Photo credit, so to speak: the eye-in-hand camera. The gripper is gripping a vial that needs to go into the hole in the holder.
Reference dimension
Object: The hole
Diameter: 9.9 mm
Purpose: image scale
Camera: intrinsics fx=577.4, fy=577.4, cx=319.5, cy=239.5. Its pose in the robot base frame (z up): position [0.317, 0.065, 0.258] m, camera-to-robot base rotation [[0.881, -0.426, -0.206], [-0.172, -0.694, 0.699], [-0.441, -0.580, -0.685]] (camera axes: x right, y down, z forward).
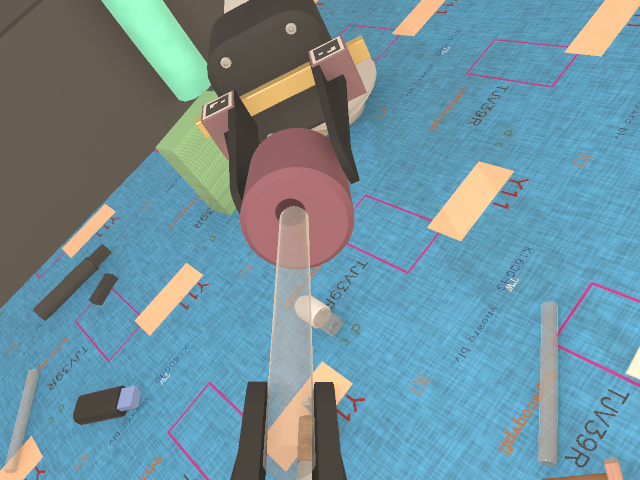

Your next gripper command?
Move the vial 1.2 mm left and 8.9 mm farther from the camera. Then slide it straight in.
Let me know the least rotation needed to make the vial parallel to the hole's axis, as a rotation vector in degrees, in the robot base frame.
[0, 0, 0]
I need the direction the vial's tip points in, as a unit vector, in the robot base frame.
[0.00, 0.95, -0.30]
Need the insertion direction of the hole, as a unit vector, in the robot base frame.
[0.00, 0.95, -0.30]
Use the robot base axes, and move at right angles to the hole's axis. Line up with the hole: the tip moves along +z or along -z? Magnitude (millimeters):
6.7 mm -z
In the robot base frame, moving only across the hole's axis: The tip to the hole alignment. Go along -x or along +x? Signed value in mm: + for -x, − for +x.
5.6
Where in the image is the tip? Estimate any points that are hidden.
[294, 217]
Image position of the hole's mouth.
[290, 212]
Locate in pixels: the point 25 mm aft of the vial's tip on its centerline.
[293, 263]
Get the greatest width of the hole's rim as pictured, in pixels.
31
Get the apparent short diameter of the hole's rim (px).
27
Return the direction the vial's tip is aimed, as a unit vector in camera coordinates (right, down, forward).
[-0.03, -0.48, 0.87]
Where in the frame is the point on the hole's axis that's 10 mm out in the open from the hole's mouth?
[290, 226]
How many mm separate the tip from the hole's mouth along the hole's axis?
21.4 mm
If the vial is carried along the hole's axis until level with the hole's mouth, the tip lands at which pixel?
[294, 187]
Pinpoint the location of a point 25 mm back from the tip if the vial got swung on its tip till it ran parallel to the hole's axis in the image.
[293, 263]
